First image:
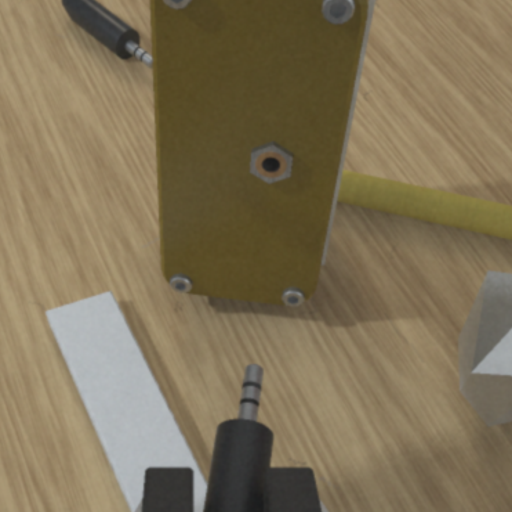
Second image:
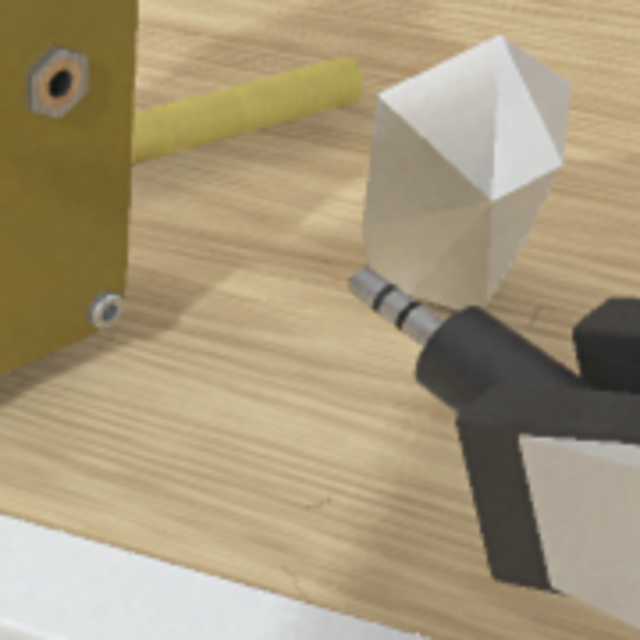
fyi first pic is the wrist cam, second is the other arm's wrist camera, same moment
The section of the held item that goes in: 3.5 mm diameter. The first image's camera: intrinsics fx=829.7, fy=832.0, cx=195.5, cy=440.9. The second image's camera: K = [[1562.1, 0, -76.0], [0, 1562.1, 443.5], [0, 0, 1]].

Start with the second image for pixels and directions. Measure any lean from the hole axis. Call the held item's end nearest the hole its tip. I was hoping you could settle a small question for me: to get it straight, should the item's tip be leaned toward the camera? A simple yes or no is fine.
No
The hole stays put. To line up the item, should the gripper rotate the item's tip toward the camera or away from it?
Rotate the tip 2° away from the camera.
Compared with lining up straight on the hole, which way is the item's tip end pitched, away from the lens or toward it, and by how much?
Toward the lens, 2°
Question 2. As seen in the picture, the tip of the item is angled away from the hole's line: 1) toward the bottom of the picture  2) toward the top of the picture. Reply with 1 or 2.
2
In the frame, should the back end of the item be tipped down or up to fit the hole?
up
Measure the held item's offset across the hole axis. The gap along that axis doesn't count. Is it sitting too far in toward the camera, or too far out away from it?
Too far out away from it
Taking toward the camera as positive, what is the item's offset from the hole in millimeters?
-3.8 mm
